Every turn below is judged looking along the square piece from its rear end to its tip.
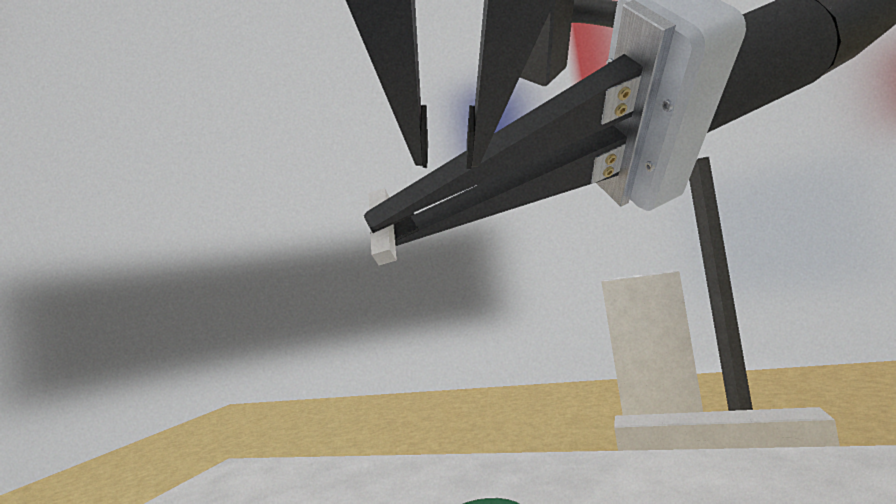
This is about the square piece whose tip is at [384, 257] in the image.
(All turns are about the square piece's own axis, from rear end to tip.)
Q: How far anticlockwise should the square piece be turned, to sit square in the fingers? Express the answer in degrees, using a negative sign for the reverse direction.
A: 9
